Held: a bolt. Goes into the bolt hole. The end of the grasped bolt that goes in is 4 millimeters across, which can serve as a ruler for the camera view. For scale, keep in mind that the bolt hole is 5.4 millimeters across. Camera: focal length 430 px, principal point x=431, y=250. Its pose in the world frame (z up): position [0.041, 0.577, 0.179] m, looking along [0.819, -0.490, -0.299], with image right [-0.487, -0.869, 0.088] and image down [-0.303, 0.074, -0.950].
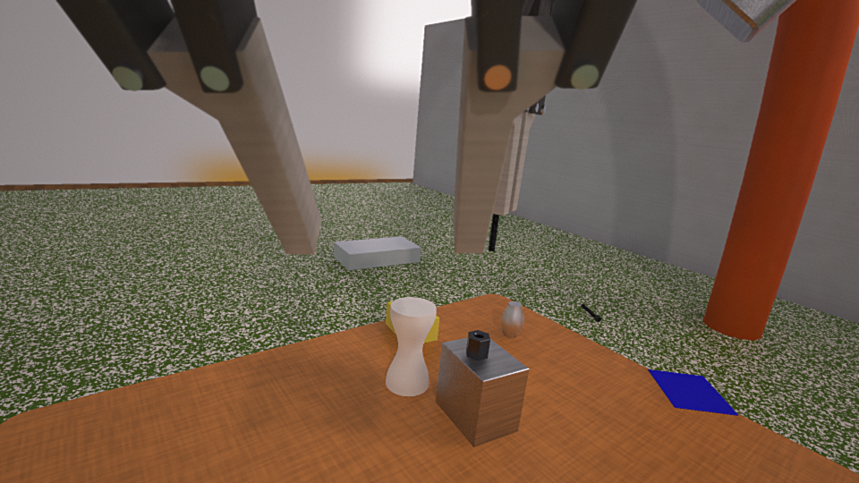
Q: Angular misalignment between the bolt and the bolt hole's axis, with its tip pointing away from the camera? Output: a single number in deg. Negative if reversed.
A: 0

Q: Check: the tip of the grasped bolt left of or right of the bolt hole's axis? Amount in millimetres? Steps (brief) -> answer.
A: Tip at x=491, y=250, bolt hole at x=479, y=335
Gap along the axis ≈ 52.7 mm
Pushed straight in, it lands at x=479, y=334
Its miss has a component of 0.5 px right
Scale that way ≈ 1.69 px/mm
Offset = 0.5 / 1.69 = 0.3 mm
So: right, 0.3 mm

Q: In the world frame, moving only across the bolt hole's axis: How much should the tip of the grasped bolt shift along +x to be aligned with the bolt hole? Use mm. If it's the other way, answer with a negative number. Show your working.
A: Move right ≈ -0.3 mm, along [-0.63, -0.78, 0.00]
Move farther from the camera ≈ -0.9 mm, along [0.78, -0.63, 0.00]
x: -0.3 × -0.63 + -0.9 × 0.78 = -0.5 mm
So: -0.5

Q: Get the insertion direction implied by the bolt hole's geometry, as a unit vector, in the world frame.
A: [0.00, 0.00, -1.00]

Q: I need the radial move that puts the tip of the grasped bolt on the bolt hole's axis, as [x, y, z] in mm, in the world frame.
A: [-0.5, 0.8, 0.0]

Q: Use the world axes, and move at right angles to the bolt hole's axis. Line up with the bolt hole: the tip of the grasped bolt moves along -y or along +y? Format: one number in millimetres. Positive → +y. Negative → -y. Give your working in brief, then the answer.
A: Move right ≈ -0.3 mm, along [-0.63, -0.78, 0.00]
Move farther from the camera ≈ -0.9 mm, along [0.78, -0.63, 0.00]
y: -0.3 × -0.78 + -0.9 × -0.63 = 0.8 mm
So: 0.8

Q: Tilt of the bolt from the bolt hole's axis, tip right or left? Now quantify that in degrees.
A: 0 degrees
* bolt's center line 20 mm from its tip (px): x=495, y=216
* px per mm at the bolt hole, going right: 1.7
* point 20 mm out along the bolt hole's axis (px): x=483, y=304
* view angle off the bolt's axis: 73 degrees
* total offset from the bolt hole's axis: 0.9 mm
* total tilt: 0 degrees
